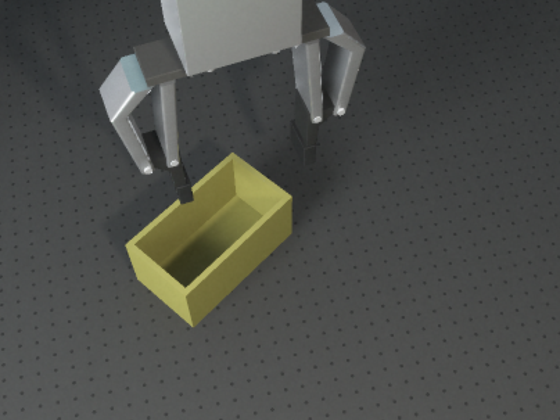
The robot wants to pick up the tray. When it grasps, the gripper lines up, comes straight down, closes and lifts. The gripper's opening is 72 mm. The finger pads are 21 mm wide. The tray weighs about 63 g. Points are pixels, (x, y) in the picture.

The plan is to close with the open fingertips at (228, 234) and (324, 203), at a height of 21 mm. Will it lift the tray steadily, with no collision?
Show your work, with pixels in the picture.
Way in: clear.
The fingers overlap it by 27 mm from their tips.
Width at the pads: 22 mm
Once gripped, the pads press on it about 15° from head-on.
Weight: about 63 g
Center of mass: (213, 241), 49 mm horizontally from the middle of where it's gripped
The pads can hold that.
Answer: Yes
